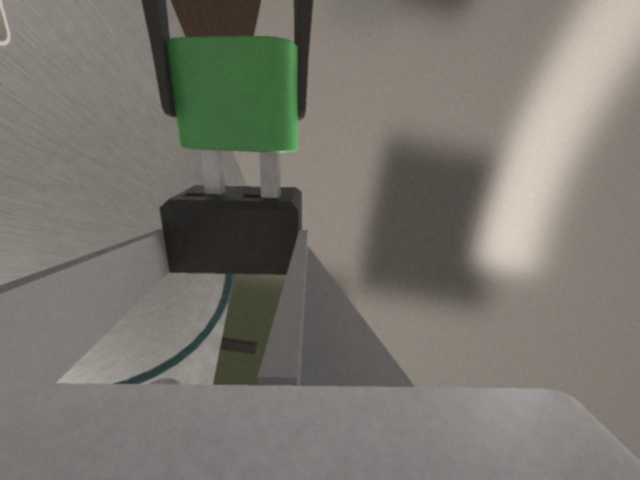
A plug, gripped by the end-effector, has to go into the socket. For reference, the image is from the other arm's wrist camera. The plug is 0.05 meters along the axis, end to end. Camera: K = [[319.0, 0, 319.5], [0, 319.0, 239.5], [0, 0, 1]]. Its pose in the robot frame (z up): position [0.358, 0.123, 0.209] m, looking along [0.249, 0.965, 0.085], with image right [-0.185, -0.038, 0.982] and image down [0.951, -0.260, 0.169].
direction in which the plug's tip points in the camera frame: [-0.02, 0.94, 0.35]
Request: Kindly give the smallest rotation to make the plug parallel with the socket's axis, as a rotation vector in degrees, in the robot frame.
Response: [0, 0, 0]
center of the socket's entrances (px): (223, 195)
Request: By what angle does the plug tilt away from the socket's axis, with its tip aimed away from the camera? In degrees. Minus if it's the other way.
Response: 0
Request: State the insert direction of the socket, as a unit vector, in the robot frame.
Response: [0.98, 0.10, 0.16]
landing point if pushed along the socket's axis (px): (243, 196)
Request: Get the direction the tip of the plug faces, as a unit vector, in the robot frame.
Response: [0.98, 0.10, 0.16]
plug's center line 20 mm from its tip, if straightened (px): (239, 140)
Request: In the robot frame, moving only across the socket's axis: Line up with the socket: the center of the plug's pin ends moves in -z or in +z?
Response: -z
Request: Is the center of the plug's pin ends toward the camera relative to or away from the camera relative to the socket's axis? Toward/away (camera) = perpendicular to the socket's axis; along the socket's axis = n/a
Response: toward
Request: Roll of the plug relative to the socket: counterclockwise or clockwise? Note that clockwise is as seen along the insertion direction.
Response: clockwise
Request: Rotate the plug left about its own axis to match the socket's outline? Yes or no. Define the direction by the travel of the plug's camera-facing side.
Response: no
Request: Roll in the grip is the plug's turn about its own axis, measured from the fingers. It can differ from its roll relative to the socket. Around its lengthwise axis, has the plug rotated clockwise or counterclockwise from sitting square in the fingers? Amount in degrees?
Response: clockwise, 21°
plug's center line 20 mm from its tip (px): (239, 140)
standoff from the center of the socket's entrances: 0 mm
